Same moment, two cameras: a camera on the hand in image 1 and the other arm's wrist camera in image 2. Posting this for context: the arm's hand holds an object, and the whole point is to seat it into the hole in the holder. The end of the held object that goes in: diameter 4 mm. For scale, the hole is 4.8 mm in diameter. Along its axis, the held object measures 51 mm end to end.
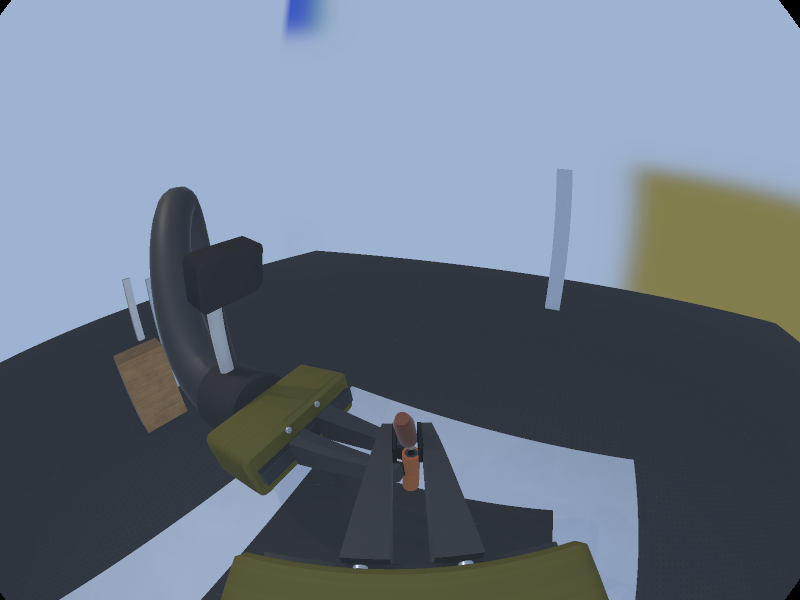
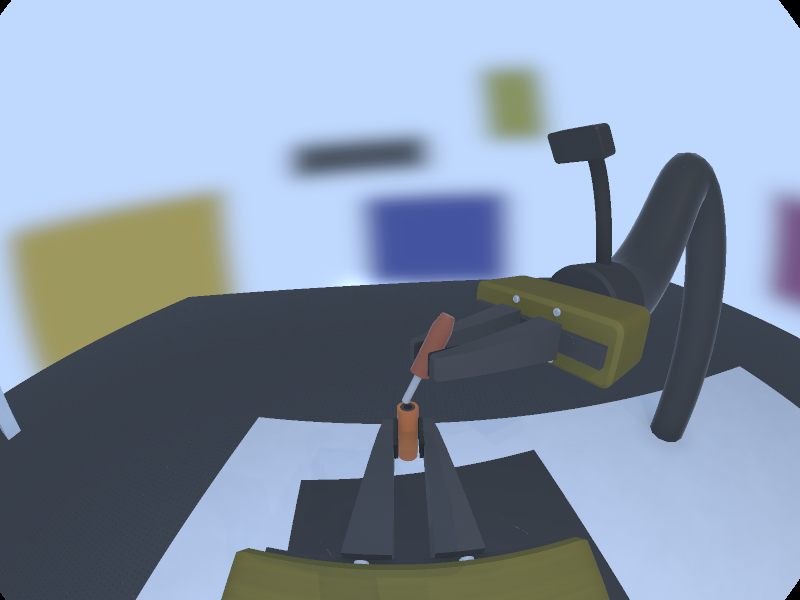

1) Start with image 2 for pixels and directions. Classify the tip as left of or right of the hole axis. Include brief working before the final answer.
Tip at (404, 402), hole at (407, 406)
Gap along the axis ≈ 3.5 mm
Pushed straight in, it lands at (404, 407)
Its miss has a component of 2.8 px left
Scale that way ≈ 1.9 px/mm
Offset = 2.8 / 1.9 = 1.5 mm
=> left
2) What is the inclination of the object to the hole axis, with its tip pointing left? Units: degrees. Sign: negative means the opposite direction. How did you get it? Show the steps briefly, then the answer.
Tip at (404, 402)
50 mm back along its center line: (447, 316)
If it were straight, that would be at (403, 310)
The difference has a component of 45.7 px right
At about 2.14 px/mm, that's 45.7 / 2.14 = 21.4 mm
Its tail end leans asin(21.4 / 50) = 25° that way, so its tip points left
=> 25
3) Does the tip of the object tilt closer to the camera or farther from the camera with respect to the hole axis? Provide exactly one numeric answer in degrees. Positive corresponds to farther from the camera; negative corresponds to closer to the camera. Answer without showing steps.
-6
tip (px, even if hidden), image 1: (411, 447)
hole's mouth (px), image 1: (411, 452)
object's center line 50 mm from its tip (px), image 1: (402, 418)
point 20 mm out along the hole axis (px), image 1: (411, 430)
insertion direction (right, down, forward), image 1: [0.03, 0.93, 0.37]
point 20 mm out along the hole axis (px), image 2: (407, 374)
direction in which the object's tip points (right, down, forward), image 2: [-0.40, 0.90, 0.16]
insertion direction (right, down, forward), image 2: [0.03, 0.96, 0.28]
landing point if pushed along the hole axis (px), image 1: (411, 450)
